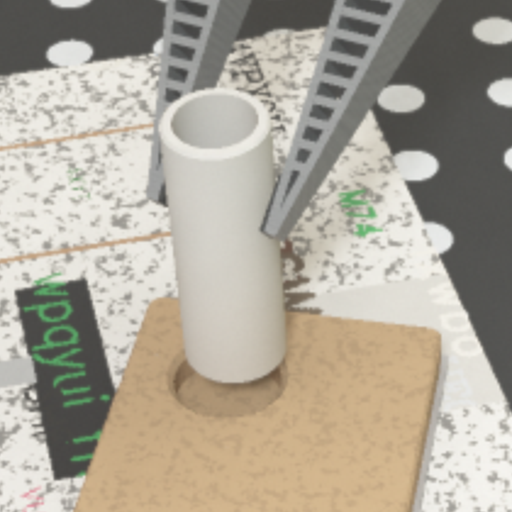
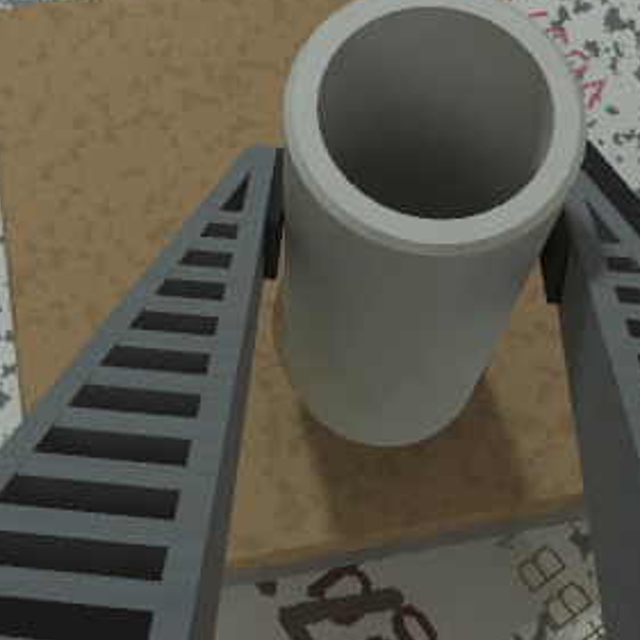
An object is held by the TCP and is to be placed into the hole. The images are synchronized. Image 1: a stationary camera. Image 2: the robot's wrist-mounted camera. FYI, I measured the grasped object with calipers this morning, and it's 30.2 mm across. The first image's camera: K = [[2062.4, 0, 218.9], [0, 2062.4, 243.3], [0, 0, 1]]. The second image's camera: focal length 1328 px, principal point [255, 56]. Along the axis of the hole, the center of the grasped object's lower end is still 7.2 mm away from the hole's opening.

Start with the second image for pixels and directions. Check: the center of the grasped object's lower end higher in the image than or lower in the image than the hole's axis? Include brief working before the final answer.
Bottom at [382, 347], hole at [383, 323]
Gap along the axis ≈ 7.2 mm
Pushed straight in, it lands at [380, 357]
Its miss has a component of 34.6 px down in the image
Scale that way ≈ 6.19 px/mm
Offset = 34.6 / 6.19 = 5.6 mm
So: lower

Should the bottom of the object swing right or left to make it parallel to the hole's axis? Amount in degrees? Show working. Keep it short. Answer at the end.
Bottom at [382, 347]
50 mm back along its center line: [407, 233]
If it were straight, that would be at [403, 256]
The difference has a component of 5.7 px right
At about 8.24 px/mm, that's 5.7 / 8.24 = 0.7 mm
Its rear end leans asin(0.7 / 50) = 1° that way, so its bottom points left
So: 1° right

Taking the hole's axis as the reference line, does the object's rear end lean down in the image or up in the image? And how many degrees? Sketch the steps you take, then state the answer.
Bottom at [382, 347]
50 mm back along its center line: [407, 233]
If it were straight, that would be at [403, 256]
The difference has a component of 22.9 px up in the image
At about 7.95 px/mm, that's 22.9 / 7.95 = 2.9 mm
Its rear end leans asin(2.9 / 50) = 3° that way, so its bottom points down in the image
So: 3° up
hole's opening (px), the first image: [227, 375]
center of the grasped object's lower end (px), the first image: [235, 346]
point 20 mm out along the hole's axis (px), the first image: [225, 324]
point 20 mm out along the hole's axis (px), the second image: [389, 291]
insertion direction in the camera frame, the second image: [0.04, 0.42, 0.91]
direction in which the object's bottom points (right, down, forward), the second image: [0.02, 0.47, 0.88]
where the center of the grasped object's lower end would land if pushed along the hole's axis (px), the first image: [236, 363]
